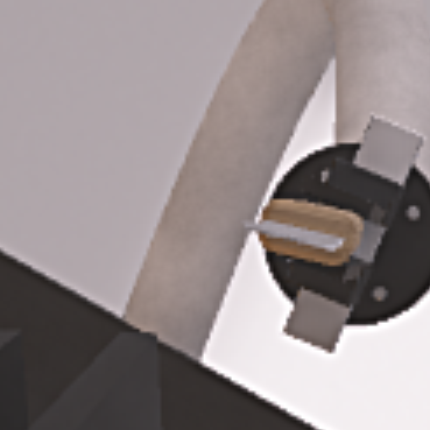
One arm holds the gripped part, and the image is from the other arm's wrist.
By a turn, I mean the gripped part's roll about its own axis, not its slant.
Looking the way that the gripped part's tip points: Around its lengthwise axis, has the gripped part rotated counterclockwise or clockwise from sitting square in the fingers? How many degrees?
clockwise, 9.8°
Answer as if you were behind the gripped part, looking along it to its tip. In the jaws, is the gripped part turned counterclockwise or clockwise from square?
clockwise
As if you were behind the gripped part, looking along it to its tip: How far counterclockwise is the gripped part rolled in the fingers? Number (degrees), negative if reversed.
-9.8
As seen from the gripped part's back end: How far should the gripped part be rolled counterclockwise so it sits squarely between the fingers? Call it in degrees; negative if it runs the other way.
9.8
